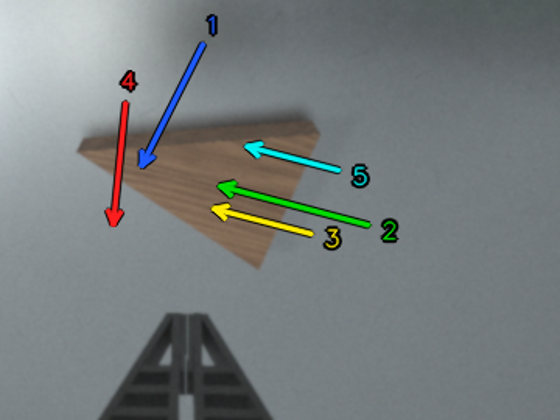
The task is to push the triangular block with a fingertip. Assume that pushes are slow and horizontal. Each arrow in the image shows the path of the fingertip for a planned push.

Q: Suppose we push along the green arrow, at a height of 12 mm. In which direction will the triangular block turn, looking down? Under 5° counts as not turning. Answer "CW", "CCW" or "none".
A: none
